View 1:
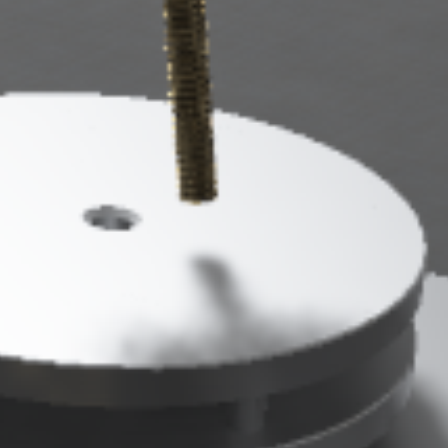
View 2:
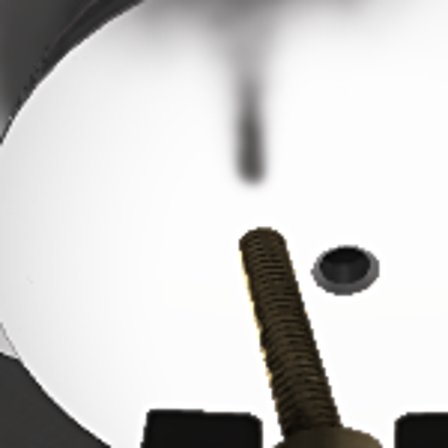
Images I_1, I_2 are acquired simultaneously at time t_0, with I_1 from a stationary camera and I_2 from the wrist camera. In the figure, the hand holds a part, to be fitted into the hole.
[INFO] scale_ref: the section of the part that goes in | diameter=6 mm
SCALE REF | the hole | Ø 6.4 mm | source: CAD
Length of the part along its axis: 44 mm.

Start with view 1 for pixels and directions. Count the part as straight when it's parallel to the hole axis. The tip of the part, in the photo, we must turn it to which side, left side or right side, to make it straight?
left

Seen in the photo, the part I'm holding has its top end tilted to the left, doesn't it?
Yes

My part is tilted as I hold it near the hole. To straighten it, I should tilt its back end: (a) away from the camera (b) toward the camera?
b

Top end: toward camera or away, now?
away

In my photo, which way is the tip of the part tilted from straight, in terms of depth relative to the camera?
Toward the camera

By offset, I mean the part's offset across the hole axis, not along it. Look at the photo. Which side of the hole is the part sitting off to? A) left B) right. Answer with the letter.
B

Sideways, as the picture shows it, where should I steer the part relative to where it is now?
Further left

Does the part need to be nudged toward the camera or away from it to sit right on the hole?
Away from it
